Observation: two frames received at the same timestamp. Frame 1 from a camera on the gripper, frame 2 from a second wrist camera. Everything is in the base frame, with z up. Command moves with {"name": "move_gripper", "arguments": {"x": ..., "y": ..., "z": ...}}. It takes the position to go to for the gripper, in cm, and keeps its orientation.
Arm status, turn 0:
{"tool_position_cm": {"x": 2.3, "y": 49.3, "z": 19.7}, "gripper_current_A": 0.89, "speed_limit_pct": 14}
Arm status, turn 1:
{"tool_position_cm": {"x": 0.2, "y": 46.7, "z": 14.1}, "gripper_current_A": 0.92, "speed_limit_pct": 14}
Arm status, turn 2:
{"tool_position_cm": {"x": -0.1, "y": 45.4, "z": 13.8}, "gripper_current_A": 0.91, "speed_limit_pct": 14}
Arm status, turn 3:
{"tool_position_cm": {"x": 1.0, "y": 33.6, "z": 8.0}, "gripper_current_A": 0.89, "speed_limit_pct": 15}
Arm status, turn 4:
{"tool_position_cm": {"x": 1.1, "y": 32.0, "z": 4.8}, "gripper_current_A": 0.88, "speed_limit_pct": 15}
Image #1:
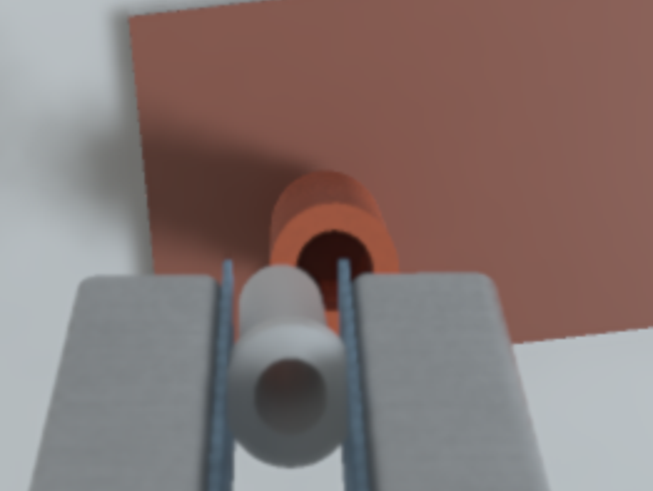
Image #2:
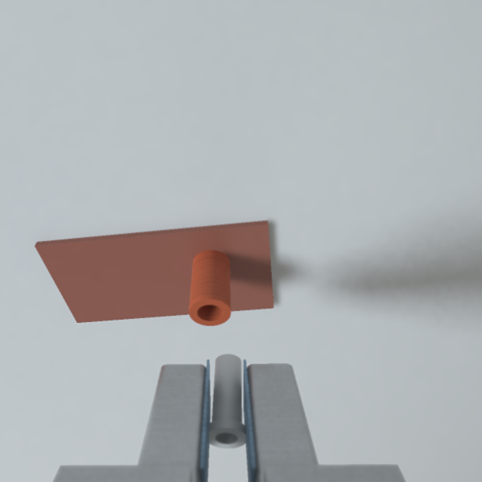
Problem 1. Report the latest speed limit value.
15%

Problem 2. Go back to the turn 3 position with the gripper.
{"name": "move_gripper", "arguments": {"x": 1.0, "y": 33.6, "z": 8.0}}

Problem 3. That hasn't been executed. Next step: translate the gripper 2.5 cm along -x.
{"name": "move_gripper", "arguments": {"x": -1.4, "y": 32.0, "z": 4.8}}

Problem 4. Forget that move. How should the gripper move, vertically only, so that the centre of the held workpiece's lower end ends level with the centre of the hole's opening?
{"name": "move_gripper", "arguments": {"x": 1.1, "y": 32.0, "z": 3.2}}
